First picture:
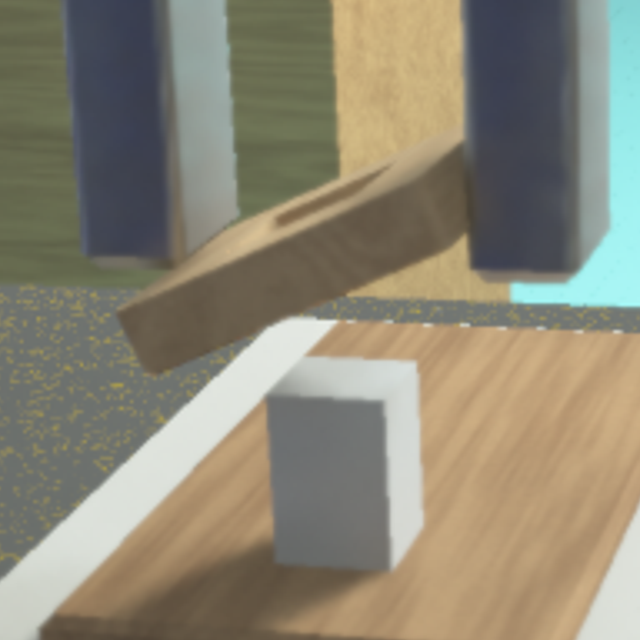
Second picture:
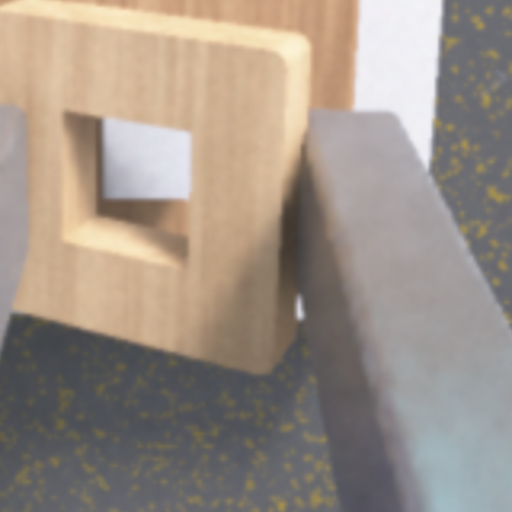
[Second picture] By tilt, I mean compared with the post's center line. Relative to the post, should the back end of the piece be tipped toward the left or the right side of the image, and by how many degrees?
Toward the right side, 25 degrees

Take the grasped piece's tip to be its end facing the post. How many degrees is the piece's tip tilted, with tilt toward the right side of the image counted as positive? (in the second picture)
25°

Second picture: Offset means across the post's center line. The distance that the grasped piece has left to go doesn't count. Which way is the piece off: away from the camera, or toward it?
toward

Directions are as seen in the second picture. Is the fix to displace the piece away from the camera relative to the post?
Yes

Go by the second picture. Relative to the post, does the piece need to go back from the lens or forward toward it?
Back from the lens, 2.1 mm.
